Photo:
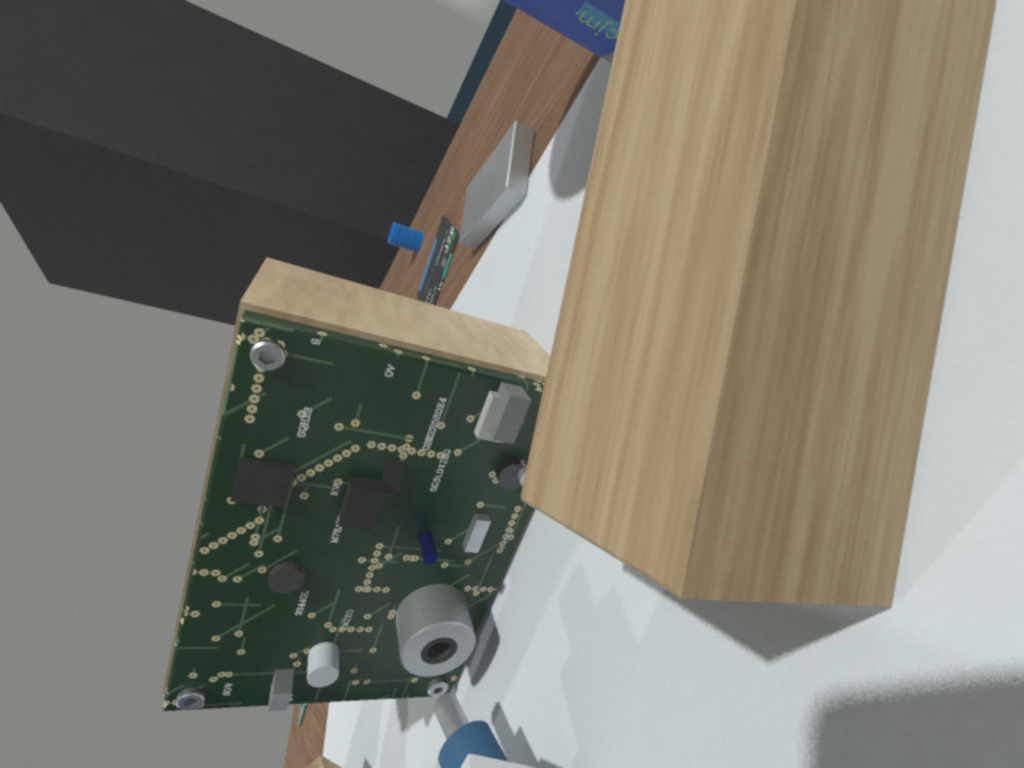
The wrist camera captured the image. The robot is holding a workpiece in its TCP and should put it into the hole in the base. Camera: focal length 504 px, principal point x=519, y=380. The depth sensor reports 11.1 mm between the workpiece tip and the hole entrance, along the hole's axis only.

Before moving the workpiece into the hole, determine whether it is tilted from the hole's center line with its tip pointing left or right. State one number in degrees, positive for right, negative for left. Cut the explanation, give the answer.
-13
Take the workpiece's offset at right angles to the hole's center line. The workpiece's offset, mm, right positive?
-1.1 mm
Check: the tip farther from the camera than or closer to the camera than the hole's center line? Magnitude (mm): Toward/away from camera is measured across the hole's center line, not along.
1.6 mm farther
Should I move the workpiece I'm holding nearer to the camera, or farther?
I should move it nearer.
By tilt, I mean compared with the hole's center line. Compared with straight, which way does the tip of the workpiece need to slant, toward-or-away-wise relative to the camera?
Toward the camera
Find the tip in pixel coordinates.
x=443, y=700
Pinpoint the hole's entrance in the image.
x=439, y=650
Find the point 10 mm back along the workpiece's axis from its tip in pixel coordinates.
x=462, y=740
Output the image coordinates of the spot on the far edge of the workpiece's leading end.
x=444, y=706
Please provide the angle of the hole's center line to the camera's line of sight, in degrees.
53
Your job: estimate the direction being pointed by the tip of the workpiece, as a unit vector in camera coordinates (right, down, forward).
[-0.52, -0.31, 0.80]
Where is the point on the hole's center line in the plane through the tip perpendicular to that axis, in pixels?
x=447, y=694
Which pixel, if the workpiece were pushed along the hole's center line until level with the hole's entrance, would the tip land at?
x=435, y=656
